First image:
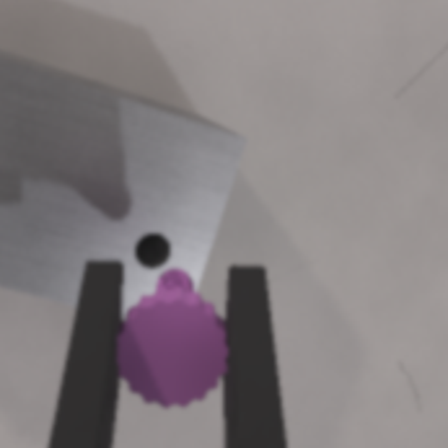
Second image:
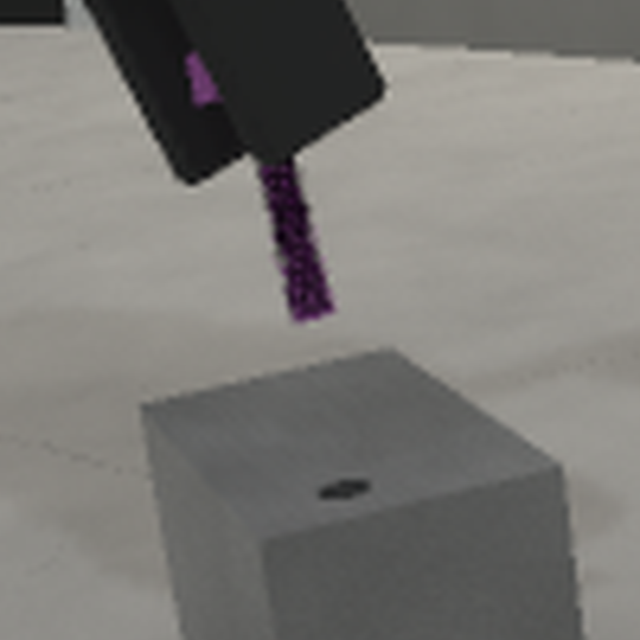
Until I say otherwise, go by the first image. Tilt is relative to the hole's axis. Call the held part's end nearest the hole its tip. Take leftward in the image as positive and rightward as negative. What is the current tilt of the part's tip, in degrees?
-11°
